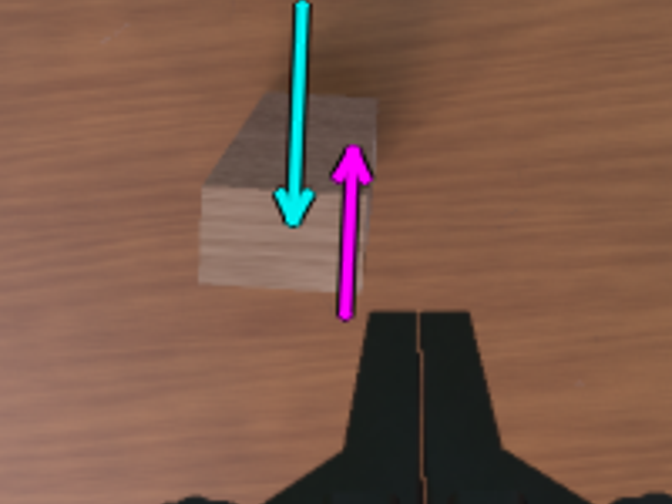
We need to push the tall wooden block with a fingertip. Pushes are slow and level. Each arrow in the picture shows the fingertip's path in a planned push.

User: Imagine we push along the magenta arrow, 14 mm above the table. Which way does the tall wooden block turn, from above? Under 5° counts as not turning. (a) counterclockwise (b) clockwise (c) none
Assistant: a

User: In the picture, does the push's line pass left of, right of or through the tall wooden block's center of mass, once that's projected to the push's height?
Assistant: Right of it

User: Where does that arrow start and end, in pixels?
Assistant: From (345, 314) to (353, 151)
